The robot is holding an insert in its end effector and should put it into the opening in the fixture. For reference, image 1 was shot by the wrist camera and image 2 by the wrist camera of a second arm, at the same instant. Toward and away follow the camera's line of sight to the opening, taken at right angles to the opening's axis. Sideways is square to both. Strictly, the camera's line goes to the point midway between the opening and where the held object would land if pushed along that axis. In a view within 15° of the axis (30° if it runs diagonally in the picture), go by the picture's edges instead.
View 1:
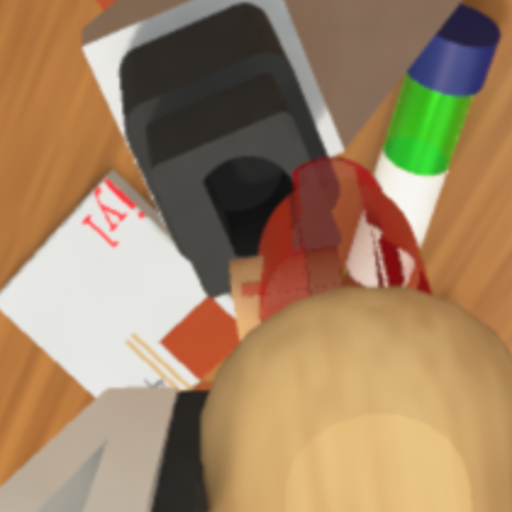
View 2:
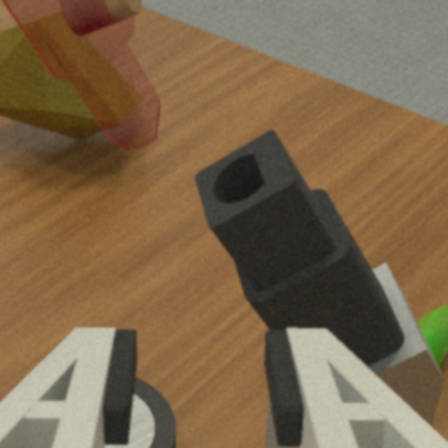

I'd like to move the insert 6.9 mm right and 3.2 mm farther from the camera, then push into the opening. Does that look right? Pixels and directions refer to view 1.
Not yet. That move goes the wrong way. Tilt the insert's tail end 5° right, pivoting on its tip. Roll it 15° counterclockwise, as seen from its tail end. Shift the insert 6.9 mm left and 3.2 mm farther from the camera. Then guide it straight in.
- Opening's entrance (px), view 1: (247, 207)
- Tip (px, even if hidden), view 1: (330, 207)
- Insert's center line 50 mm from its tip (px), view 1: (372, 471)
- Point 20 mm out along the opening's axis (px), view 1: (269, 279)
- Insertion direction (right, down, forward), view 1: [-0.14, -0.45, 0.88]
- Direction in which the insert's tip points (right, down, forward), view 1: [-0.06, -0.45, 0.89]
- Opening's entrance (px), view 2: (242, 177)
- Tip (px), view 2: (143, 128)
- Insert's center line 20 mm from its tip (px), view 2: (68, 6)
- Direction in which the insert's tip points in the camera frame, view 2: [0.42, 0.55, 0.72]
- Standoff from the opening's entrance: 17.4 mm
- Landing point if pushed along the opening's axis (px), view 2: (204, 212)
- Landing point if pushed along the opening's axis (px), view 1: (305, 150)
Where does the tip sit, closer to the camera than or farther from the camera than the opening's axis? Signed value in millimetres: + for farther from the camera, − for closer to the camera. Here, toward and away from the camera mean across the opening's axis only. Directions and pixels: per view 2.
-1.5
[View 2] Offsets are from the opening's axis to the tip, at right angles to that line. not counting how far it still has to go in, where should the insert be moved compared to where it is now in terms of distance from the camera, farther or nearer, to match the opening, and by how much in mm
farther, 1.5 mm
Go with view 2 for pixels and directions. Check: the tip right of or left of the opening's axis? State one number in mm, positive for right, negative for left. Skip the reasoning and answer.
-7.4
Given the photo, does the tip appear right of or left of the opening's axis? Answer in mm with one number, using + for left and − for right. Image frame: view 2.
7.4
